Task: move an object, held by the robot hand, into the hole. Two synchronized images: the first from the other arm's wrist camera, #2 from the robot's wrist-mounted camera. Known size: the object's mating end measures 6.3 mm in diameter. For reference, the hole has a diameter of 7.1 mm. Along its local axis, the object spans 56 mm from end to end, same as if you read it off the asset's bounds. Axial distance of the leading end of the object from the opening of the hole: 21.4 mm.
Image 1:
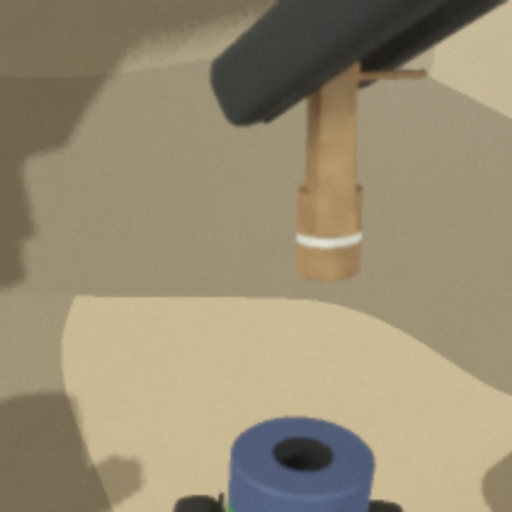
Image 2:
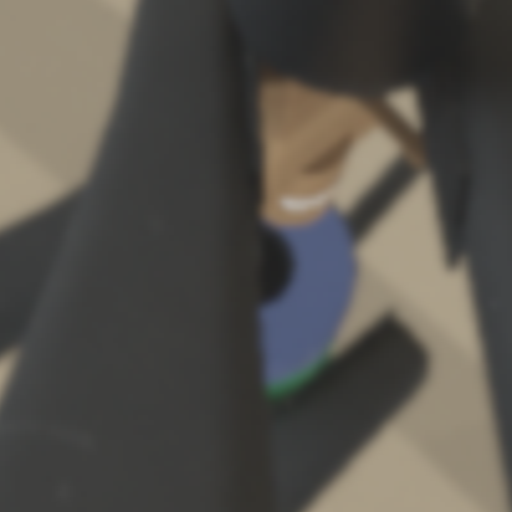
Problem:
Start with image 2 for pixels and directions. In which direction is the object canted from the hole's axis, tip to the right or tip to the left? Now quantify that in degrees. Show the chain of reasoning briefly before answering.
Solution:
Tip at [287, 184]
20 mm back along its center line: [332, 42]
If it were straight, that would be at [308, 94]
The difference has a component of 25.5 px to the right
At about 16.96 px/mm, that's 25.5 / 16.96 = 1.5 mm
Its back end leans asin(1.5 / 20) = 4° that way, so its tip points to the left
So: Left, 4 degrees

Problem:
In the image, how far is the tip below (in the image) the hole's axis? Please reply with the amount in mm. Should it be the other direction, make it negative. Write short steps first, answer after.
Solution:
Tip at [287, 184], hole at [249, 264]
Gap along the axis ≈ 21.4 mm
Pushed straight in, it lands at [270, 258]
Its miss has a component of 5.8 px toward the top of the picture
Scale that way ≈ 12.85 px/mm
Offset = 5.8 / 12.85 = 0.5 mm
So: -0.5

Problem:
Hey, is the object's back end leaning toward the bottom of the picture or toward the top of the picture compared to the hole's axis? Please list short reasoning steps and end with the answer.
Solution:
Tip at [287, 184]
20 mm back along its center line: [332, 42]
If it were straight, that would be at [308, 94]
The difference has a component of 53.9 px toward the top of the picture
At about 16.14 px/mm, that's 53.9 / 16.14 = 3.3 mm
Its back end leans asin(3.3 / 20) = 9° that way, so its tip points toward the bottom of the picture
So: Up

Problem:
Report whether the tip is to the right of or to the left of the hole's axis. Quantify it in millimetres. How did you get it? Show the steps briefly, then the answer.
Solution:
Tip at [287, 184], hole at [249, 264]
Gap along the axis ≈ 21.4 mm
Pushed straight in, it lands at [270, 258]
Its miss has a component of 20.4 px to the right
Scale that way ≈ 13.16 px/mm
Offset = 20.4 / 13.16 = 1.6 mm
So: Right, 1.6 mm
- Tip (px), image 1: [328, 272]
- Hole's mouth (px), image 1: [303, 454]
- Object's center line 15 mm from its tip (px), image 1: [331, 113]
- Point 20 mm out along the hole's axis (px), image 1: [321, 291]
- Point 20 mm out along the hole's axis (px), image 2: [263, 196]
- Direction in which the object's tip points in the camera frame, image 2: [-0.09, 0.45, 0.89]
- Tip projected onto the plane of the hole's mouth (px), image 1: [307, 447]
